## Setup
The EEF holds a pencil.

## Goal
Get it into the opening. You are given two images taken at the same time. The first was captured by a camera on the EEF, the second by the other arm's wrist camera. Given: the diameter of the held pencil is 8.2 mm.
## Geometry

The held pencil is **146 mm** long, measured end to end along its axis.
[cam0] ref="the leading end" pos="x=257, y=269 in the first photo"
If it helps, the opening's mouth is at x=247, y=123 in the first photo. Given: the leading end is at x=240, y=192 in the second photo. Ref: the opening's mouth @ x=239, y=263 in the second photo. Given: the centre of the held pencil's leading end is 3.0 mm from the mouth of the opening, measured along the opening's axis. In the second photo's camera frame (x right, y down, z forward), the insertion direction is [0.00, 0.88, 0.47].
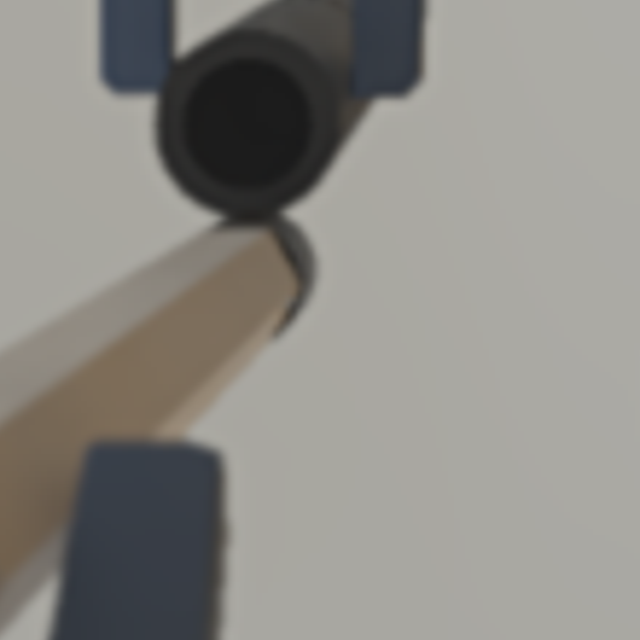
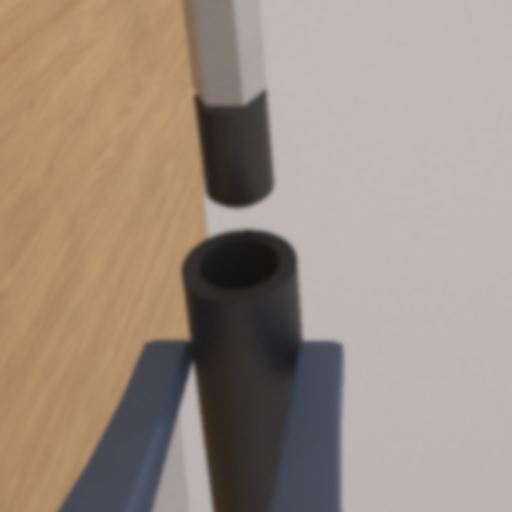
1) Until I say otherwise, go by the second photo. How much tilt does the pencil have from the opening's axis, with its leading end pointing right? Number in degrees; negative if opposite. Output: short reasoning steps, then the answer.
Leading end at x=240, y=192
20 mm back along its center line: x=225, y=45
If it were straight, that would be at x=226, y=40
The difference has a component of 1.5 px left
At about 9.38 px/mm, that's 1.5 / 9.38 = 0.2 mm
Its rear end leans asin(0.2 / 20) = 1° that way, so its leading end points right
So: 1
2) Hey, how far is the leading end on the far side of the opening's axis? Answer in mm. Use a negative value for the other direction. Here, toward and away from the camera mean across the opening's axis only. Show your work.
Leading end at x=240, y=192, opening at x=239, y=263
Gap along the axis ≈ 3.0 mm
Pushed straight in, it lands at x=242, y=213
Its miss has a component of 49.4 px away from the camera
Scale that way ≈ 5.26 px/mm
Offset = 49.4 / 5.26 = 9.4 mm
So: 9.4
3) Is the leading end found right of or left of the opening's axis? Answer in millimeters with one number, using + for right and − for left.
0.9
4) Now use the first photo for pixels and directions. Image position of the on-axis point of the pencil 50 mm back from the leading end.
x=170, y=340
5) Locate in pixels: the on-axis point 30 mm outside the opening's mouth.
x=200, y=168
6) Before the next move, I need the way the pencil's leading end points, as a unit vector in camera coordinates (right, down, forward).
[-0.01, 0.15, 0.99]
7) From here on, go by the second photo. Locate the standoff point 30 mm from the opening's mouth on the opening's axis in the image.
x=215, y=20
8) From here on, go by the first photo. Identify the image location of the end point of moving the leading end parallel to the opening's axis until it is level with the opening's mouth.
x=261, y=263
